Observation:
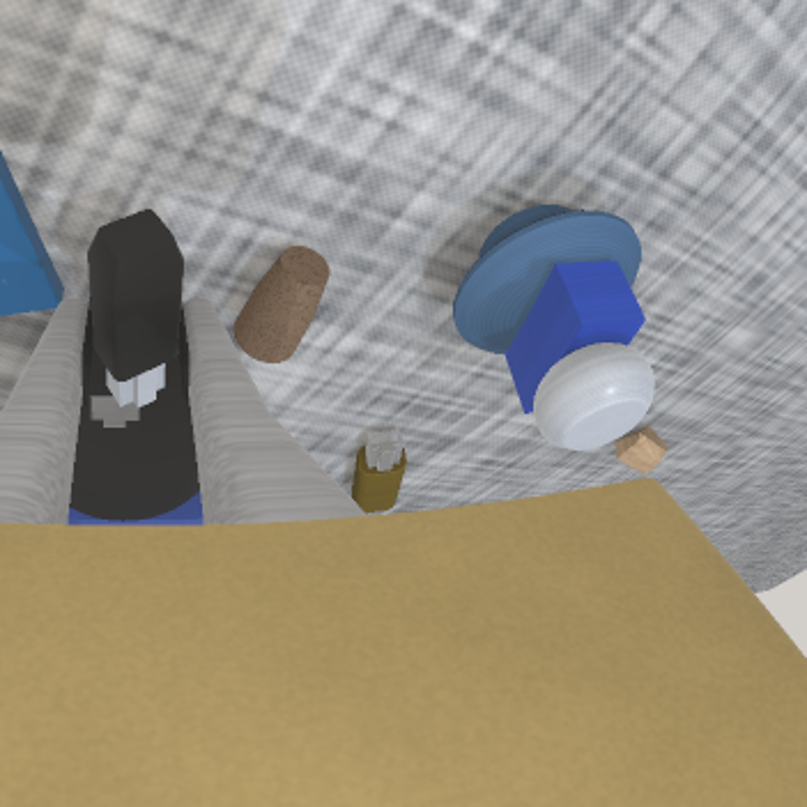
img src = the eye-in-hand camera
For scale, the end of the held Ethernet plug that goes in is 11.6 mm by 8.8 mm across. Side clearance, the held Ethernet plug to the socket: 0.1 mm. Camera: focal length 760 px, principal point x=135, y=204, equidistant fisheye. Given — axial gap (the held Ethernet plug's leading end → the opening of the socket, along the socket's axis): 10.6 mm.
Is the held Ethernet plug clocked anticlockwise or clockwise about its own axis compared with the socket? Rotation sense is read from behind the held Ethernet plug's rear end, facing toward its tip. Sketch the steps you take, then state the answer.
Across its tip, its midline runs from x=113, y=397 to x=156, y=377
Matched to the socket, that would run from x=111, y=387 to x=160, y=387
So it's rolled about 29° anticlockwise
=> Anticlockwise

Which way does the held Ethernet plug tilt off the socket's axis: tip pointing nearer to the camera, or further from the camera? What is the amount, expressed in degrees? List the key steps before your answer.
If it were straight, the held Ethernet plug would be seen about 33° from end-on
It's seen about 33° from end-on
Its rear end leans 33 - 33 = 0°
=> 0°
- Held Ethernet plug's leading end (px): x=135, y=387
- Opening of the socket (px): x=114, y=408
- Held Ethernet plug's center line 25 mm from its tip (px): x=135, y=323
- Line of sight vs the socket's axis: 31°
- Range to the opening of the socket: 19.1 cm
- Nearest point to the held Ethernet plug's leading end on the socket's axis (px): x=113, y=385
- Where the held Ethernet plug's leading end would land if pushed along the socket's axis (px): x=135, y=410
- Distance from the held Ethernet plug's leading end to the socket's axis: 5.2 mm
